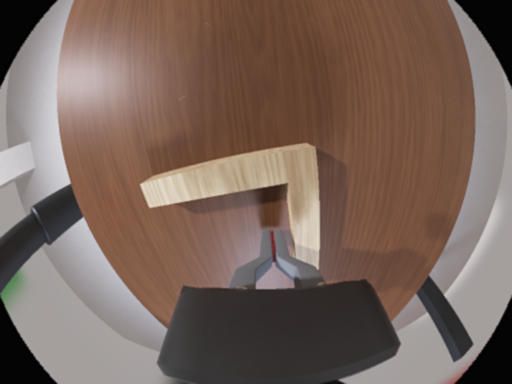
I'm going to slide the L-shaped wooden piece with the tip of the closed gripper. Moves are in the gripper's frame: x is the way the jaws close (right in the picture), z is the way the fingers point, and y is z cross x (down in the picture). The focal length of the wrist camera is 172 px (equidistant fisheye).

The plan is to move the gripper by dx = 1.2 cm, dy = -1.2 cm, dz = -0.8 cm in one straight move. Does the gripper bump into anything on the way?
Yes.

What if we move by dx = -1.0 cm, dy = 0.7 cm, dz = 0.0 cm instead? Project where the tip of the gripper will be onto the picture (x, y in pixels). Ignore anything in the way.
[257, 242]
